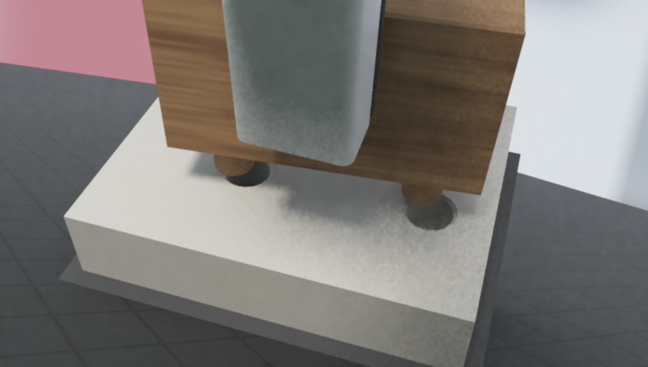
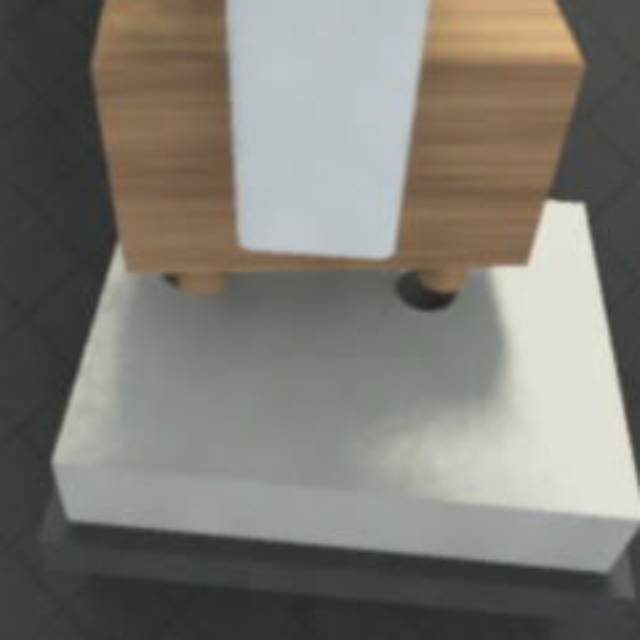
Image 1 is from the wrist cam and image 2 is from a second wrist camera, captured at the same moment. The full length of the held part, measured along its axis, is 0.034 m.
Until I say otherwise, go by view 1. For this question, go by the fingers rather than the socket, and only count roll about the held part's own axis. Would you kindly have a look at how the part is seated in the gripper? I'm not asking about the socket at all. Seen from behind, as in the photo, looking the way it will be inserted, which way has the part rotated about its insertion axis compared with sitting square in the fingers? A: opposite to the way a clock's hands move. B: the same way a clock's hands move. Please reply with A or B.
A
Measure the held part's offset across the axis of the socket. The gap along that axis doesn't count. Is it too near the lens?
No
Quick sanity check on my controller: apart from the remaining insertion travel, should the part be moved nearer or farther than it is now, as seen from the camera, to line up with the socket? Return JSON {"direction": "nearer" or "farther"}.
{"direction": "nearer"}
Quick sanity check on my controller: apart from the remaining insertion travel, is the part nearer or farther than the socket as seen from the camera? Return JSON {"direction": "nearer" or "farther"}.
{"direction": "farther"}
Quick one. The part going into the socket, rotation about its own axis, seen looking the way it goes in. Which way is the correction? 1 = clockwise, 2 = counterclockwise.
1
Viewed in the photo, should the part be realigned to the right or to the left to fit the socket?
Right
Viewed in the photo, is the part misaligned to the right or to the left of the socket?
Left
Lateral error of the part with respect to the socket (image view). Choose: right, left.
Left
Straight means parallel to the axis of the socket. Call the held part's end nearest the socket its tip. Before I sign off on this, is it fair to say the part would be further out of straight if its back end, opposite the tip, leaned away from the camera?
No
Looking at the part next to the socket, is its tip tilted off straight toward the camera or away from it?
Its tip is tilted off away from the camera.
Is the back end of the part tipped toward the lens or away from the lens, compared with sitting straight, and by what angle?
Toward the lens, 2.2°
